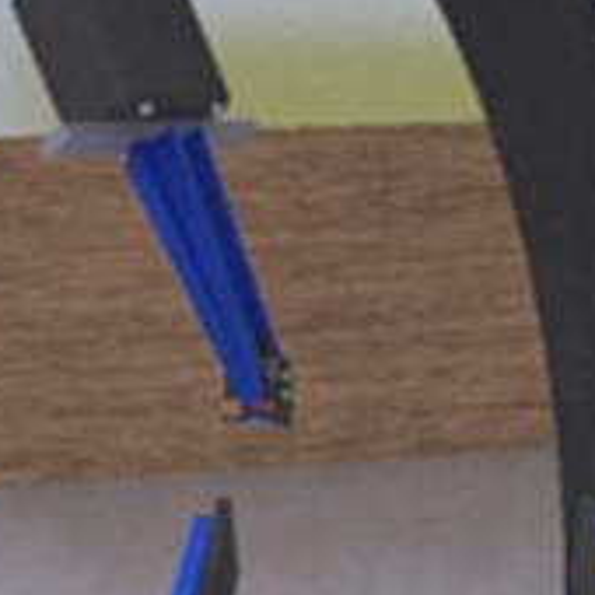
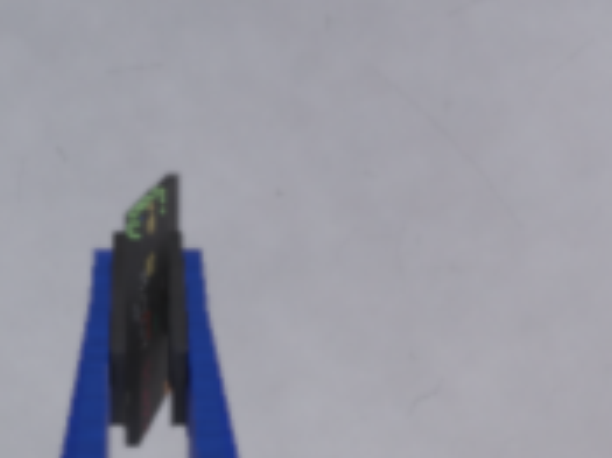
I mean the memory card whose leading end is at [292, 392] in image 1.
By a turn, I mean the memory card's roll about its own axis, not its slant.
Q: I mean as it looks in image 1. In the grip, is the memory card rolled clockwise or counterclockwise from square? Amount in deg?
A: 14° clockwise
